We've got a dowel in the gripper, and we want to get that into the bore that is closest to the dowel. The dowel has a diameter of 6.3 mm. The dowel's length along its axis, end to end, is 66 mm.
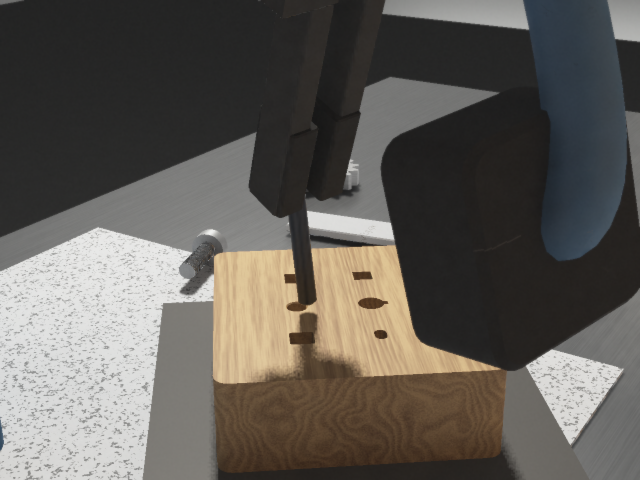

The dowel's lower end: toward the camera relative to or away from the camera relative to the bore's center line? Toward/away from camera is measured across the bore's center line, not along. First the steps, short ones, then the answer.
Bottom at (307, 302), bore at (296, 306)
Gap along the axis ≈ 3.3 mm
Pushed straight in, it lands at (307, 311)
Its miss has a component of 4.9 px toward the camera
Scale that way ≈ 1.32 px/mm
Offset = 4.9 / 1.32 = 3.7 mm
Answer: toward
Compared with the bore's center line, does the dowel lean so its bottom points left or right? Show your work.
Bottom at (307, 302)
30 mm back along its center line: (298, 221)
If it were straight, that would be at (307, 219)
The difference has a component of 8.7 px left
At about 3.07 px/mm, that's 8.7 / 3.07 = 2.8 mm
Its top leans asin(2.8 / 30) = 5° that way, so its bottom points right
Answer: right
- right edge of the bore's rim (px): (306, 306)
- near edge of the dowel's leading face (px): (307, 305)
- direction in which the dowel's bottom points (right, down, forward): [0.10, 0.91, 0.40]
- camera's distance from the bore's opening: 34.4 cm
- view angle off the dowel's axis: 63°
